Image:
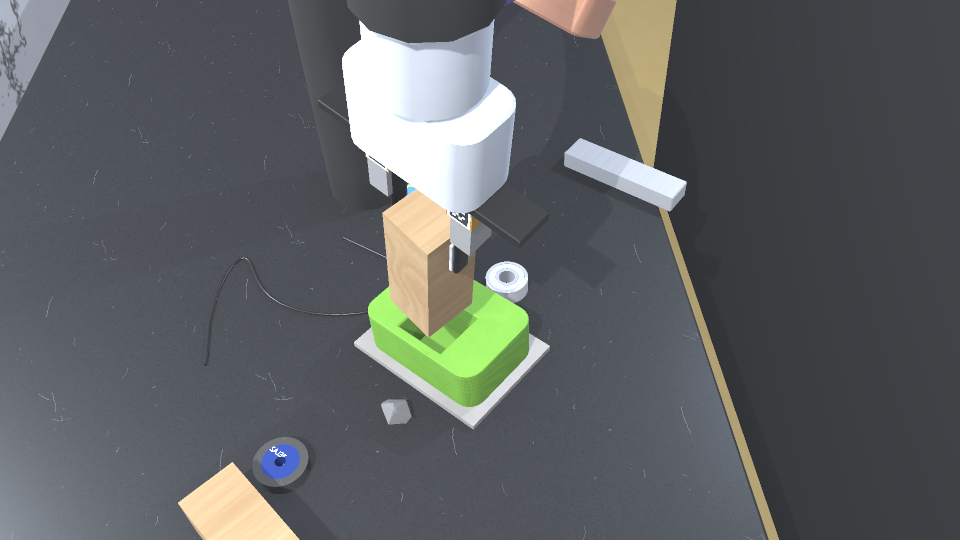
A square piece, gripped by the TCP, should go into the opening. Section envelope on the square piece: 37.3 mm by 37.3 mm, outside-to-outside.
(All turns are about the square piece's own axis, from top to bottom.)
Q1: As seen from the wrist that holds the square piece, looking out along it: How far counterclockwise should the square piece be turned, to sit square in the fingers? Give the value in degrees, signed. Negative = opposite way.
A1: 7
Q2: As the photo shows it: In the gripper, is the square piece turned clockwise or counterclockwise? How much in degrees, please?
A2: Clockwise, 7°
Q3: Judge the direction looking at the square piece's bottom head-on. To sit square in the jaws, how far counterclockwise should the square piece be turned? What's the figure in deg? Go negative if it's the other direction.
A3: -7
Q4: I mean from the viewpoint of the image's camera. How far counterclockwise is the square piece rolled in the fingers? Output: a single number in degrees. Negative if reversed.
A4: -7
